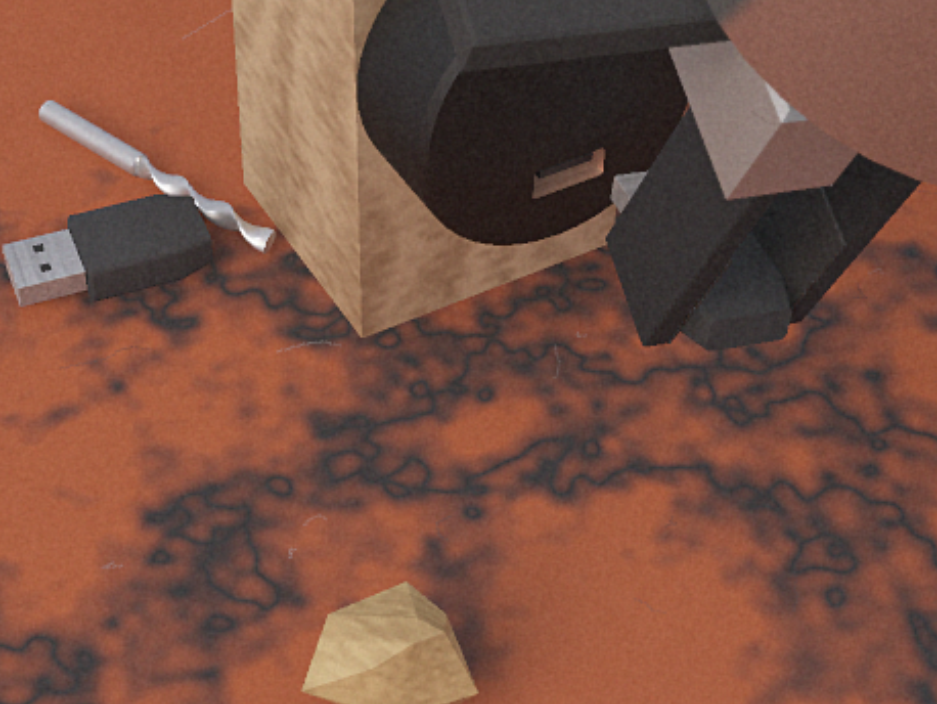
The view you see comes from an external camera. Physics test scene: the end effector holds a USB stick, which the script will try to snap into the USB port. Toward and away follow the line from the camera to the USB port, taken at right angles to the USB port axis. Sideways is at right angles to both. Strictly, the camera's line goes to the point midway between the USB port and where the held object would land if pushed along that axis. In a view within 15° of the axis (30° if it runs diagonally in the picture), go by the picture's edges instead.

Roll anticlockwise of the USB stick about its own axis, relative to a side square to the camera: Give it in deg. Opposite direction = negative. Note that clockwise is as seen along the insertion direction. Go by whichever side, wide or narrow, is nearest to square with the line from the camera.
-35
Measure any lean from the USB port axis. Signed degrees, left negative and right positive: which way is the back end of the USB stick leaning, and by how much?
-8°
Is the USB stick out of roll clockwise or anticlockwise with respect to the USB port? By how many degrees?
clockwise, 6°
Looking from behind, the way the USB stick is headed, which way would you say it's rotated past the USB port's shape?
Clockwise.
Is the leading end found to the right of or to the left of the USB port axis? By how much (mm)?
right, 8 mm
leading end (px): (647, 181)
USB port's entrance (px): (569, 173)
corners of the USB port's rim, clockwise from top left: (534, 172), (604, 147), (603, 173), (533, 199)
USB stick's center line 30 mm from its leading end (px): (735, 310)
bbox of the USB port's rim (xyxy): [533, 147, 604, 199]
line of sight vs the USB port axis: 50°
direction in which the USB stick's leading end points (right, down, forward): [-0.29, -0.53, 0.79]
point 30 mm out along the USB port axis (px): (682, 289)
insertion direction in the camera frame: [-0.46, -0.49, 0.74]
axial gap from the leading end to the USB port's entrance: 8 mm
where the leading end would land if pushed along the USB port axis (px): (618, 152)
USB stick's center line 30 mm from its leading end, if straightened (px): (768, 299)
